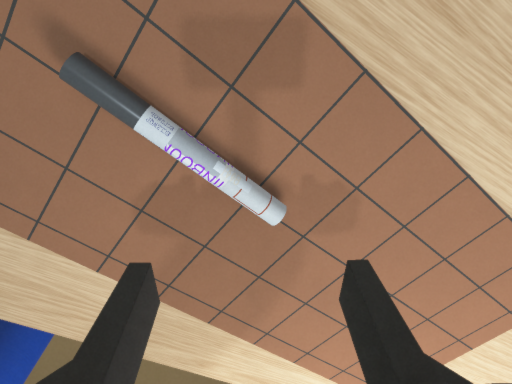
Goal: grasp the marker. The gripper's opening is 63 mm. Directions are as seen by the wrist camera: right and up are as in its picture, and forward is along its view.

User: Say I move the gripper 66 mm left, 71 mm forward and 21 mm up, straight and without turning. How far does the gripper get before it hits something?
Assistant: All the way

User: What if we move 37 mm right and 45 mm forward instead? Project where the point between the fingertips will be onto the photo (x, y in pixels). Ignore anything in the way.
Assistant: (327, 254)

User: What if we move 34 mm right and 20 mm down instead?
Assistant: (349, 341)
